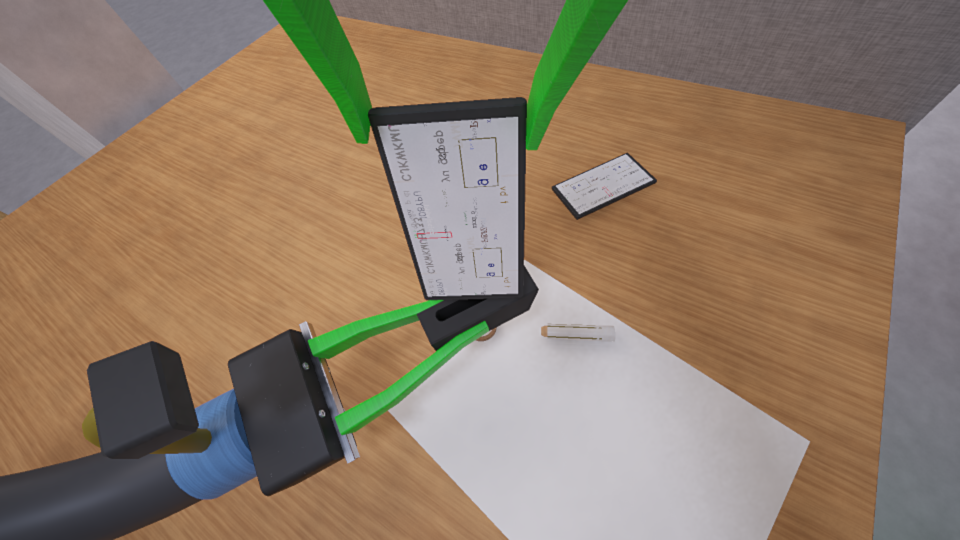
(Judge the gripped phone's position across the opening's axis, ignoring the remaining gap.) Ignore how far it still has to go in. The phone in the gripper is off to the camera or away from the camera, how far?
To the camera, 2.1 mm.

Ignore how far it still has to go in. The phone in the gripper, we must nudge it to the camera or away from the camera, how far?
Away from the camera, 2.1 mm.

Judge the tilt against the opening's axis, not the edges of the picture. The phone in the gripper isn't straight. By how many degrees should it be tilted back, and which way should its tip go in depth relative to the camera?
22°, tip away from the camera

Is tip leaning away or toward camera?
toward

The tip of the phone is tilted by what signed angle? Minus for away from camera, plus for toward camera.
+22°

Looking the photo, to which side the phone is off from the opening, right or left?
Left

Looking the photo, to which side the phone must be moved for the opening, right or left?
Right

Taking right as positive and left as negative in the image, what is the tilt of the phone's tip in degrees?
3°

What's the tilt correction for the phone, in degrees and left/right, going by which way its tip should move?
3° left

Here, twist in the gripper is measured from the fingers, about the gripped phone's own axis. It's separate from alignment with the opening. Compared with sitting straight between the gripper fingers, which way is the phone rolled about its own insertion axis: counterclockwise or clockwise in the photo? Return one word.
clockwise

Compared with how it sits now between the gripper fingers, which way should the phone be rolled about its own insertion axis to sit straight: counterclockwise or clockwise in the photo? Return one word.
counterclockwise

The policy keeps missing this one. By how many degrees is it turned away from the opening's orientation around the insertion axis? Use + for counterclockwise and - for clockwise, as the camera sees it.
-28°

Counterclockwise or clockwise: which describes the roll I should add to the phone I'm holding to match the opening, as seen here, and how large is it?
Counterclockwise, 28°.
